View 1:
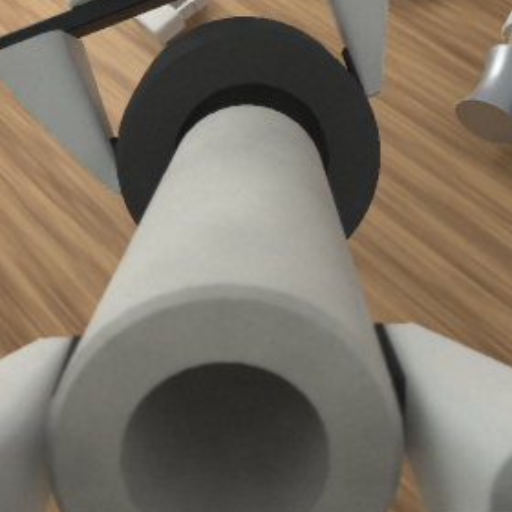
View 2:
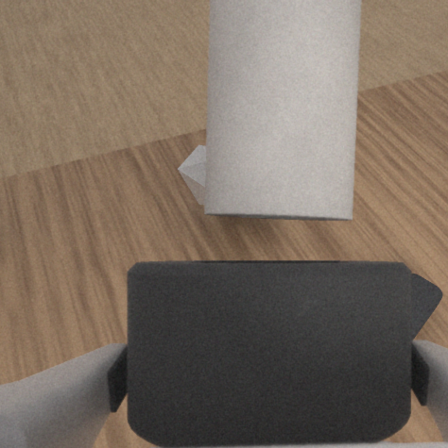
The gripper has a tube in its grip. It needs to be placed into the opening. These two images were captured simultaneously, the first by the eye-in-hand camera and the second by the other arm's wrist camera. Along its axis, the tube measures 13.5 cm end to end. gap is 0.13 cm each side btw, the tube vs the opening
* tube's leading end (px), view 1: (247,180)
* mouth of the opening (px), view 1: (251,160)
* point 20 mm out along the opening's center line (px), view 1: (254,179)
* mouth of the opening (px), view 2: (270,261)
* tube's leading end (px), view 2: (279,217)
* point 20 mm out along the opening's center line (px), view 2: (270,187)
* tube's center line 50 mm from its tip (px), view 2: (285,30)
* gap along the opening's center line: 12 mm
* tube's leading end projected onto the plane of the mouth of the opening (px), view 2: (278,261)
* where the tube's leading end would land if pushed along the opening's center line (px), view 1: (246,169)

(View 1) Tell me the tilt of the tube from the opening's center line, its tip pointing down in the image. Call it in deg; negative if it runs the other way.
+2.1

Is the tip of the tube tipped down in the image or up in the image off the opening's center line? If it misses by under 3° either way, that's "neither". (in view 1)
neither

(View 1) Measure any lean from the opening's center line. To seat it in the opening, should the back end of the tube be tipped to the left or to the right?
right

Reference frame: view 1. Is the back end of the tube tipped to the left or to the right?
left

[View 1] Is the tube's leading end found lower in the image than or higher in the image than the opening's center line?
lower

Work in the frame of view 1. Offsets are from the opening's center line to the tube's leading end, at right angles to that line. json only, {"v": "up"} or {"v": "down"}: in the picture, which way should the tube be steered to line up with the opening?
{"v": "up"}

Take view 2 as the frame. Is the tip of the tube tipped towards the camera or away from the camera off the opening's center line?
away
